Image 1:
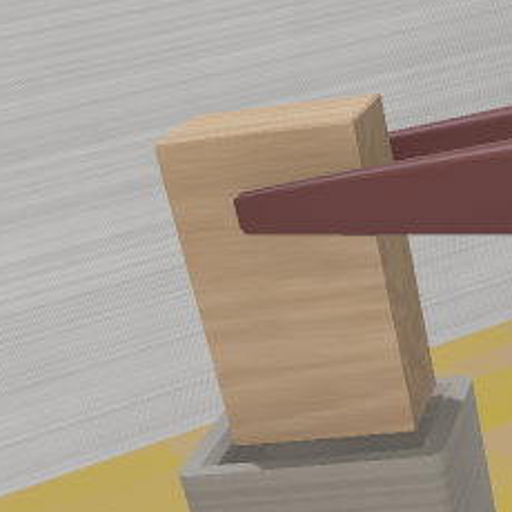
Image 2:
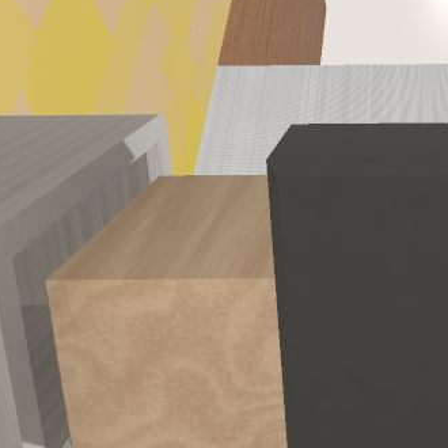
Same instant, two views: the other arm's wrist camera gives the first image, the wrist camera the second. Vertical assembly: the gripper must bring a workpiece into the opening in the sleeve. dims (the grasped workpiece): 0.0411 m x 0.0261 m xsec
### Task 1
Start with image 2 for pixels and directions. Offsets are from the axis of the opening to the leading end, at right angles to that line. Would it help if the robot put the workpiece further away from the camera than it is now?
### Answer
Yes
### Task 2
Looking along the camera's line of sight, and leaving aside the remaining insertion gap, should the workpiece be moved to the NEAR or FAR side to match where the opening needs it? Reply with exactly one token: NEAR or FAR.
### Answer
FAR
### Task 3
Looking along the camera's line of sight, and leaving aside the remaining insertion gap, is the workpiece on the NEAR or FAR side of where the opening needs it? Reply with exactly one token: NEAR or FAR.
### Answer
NEAR
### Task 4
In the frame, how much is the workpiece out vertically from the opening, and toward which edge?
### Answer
1 mm, toward the bottom edge
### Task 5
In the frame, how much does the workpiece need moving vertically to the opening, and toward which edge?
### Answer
1 mm, toward the top edge
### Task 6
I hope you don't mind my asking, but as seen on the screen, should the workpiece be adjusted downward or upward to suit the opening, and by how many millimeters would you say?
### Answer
Upward, 1 mm
